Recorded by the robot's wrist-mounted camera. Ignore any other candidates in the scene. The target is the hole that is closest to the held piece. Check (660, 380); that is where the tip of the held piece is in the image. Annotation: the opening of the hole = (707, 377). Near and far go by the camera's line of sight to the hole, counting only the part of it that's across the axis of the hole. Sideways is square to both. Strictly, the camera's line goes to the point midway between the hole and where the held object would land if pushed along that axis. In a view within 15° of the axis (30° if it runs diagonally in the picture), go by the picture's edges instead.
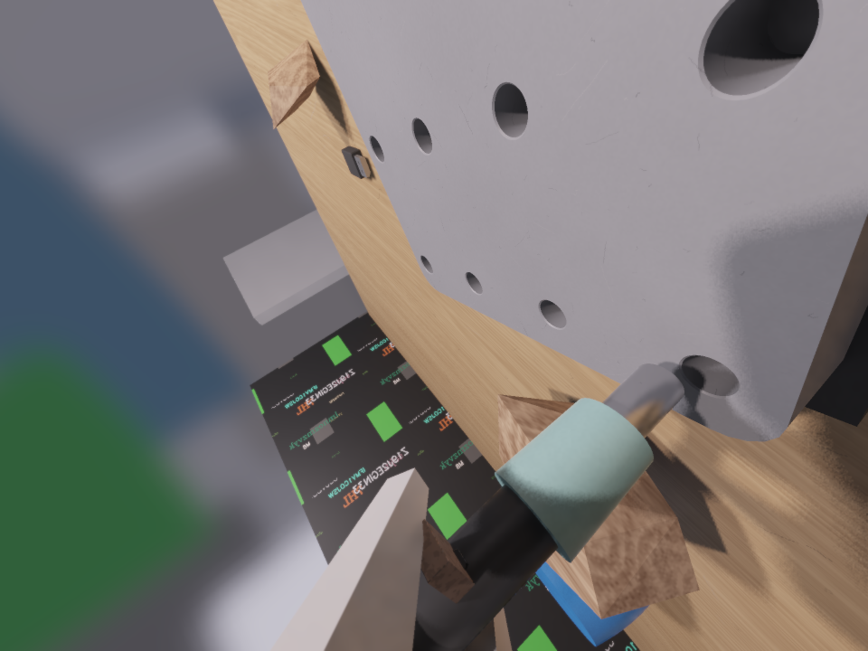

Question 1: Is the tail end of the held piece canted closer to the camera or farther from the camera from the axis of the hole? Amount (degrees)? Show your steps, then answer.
If it were straight, the held piece would be seen about 55° from end-on
It's seen about 57° from end-on
Its tail end leans 57 - 55 = 2° farther from the camera, so its leading end points closer to the camera
Final answer: Farther, 2°
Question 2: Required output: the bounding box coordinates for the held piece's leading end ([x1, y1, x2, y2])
[639, 363, 684, 397]
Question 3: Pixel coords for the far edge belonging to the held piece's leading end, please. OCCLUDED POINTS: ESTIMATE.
(652, 389)
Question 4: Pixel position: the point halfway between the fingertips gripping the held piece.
(447, 535)
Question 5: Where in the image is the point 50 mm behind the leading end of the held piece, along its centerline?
(471, 573)
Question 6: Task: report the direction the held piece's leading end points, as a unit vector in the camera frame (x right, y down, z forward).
[0.77, -0.59, 0.24]
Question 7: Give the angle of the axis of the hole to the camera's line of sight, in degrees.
51°
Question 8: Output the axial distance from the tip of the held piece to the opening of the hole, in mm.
7.1 mm
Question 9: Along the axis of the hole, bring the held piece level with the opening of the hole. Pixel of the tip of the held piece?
(682, 360)
